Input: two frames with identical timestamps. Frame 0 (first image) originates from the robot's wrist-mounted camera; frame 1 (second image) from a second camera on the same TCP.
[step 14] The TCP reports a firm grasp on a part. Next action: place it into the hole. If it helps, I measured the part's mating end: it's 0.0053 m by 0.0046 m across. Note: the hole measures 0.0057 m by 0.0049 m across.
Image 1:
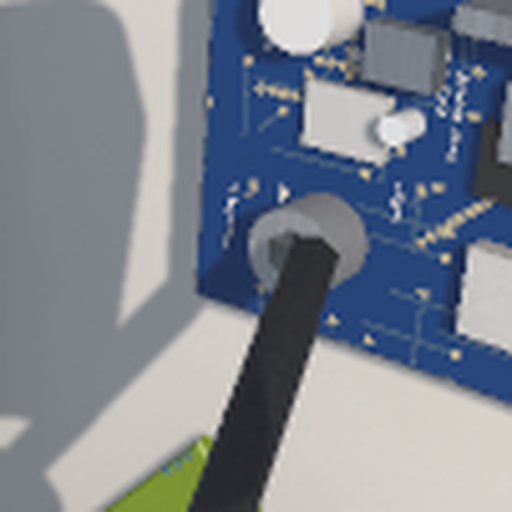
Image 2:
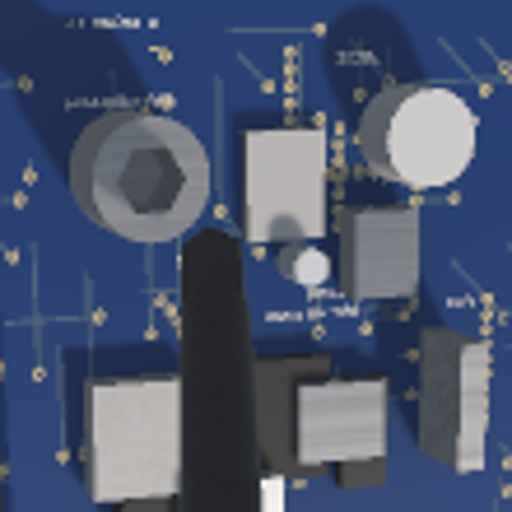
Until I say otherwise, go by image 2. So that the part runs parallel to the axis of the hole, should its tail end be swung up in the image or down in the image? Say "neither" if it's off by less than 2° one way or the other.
up

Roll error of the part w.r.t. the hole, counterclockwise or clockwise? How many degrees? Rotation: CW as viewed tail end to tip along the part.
clockwise, 20°

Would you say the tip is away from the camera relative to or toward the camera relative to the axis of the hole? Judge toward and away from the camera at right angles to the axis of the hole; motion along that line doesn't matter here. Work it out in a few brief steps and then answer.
Image 2: tip at [212, 255], hole at [151, 180]
Image 1: tip at [313, 254], hole at [290, 255]
Let g be the gap along the axis, d the offset away from image 2's camera, and s the offset downward in image 2
s ≈ 3.6 mm
In image 2 it looks 6.2 mm out along the axis: 0.3 g + 0.95 d - 0.04 s = 6.2
In image 1 it looks -2.0 mm out along the axis: 0.57 g - 0.73 d - 0.38 s = -2.0
Solving: g = 5.3 mm, d = 5.0 mm
So: away

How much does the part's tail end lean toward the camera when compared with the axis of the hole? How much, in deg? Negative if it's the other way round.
9
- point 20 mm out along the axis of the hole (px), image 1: [178, 314]
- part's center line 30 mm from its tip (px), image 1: [236, 471]
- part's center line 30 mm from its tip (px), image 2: [219, 460]
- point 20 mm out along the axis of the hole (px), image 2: [233, 209]
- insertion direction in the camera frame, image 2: [-0.32, -0.33, 0.89]
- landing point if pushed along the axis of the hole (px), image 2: [191, 246]
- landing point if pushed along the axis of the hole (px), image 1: [340, 240]
